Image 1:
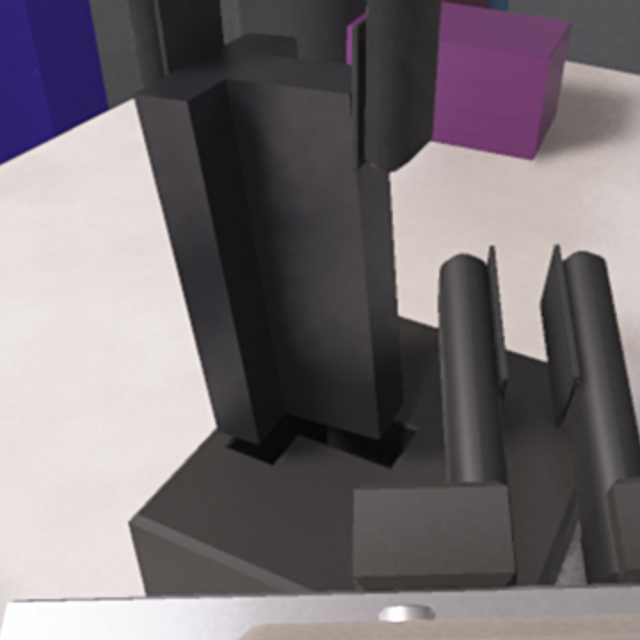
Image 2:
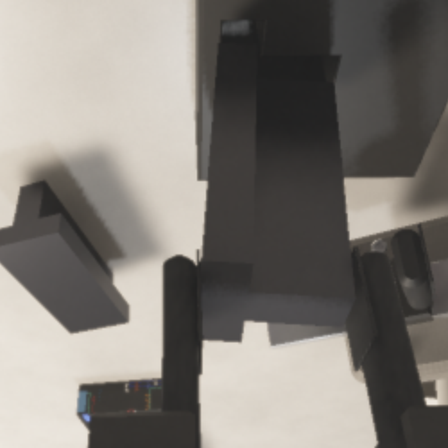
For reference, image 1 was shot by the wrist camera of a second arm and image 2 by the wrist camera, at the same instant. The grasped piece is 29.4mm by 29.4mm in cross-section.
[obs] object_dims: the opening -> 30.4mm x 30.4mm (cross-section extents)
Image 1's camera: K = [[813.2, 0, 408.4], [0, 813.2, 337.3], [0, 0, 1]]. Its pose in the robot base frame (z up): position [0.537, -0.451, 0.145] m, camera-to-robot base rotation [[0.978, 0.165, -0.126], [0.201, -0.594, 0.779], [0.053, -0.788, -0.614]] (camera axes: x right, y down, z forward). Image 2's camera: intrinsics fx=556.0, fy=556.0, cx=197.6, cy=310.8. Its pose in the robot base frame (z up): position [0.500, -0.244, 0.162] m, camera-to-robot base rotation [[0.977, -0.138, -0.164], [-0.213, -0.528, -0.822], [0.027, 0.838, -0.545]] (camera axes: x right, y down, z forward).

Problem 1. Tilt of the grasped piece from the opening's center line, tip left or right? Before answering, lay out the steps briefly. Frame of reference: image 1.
Tip at (323, 401)
50 mm back along its center line: (290, 163)
If it were straight, that would be at (320, 166)
The difference has a component of 29.8 px left
At about 6.41 px/mm, that's 29.8 / 6.41 = 4.6 mm
Its tail end leans asin(4.6 / 50) = 5° that way, so its tip points right
Answer: Right
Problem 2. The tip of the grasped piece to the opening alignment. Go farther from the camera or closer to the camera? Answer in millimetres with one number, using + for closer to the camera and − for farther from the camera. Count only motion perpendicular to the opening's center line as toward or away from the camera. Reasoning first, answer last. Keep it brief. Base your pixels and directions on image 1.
Image 1: tip at (323, 401), opening at (335, 422)
Image 2: tip at (272, 98), opening at (277, 77)
Let g be the gap along the axis, d the offset away from image 1's camera, and s the offset to the right in image 1
s ≈ -2.2 mm
In image 1 it looks 4.1 mm out along the axis: 0.72 g + 0.69 d + 0.01 s = 4.1
In image 2 it looks 4.5 mm out along the axis: 0.58 g - 0.79 d - 0.19 s = 4.5
Solving: g = 6.3 mm, d = -0.6 mm
Answer: -0.6
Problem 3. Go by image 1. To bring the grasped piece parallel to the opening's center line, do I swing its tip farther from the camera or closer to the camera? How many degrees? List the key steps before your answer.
If it were straight, the grasped piece would be seen about 47° from end-on
It's seen about 49° from end-on
Its tail end leans 49 - 47 = 2° farther from the camera, so its tip points closer to the camera
Answer: 2 degrees farther
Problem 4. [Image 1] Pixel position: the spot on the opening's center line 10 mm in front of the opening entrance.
(335, 385)
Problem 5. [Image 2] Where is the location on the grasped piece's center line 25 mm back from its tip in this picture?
(273, 166)
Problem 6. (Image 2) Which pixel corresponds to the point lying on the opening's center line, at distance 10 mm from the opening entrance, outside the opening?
(281, 101)
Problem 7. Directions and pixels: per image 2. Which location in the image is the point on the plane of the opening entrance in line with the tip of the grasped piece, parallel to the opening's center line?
(270, 83)
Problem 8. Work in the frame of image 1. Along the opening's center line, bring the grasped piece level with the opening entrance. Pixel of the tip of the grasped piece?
(324, 424)
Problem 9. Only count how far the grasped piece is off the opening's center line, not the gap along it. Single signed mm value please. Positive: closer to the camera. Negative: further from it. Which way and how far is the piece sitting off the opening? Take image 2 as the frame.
-1.1
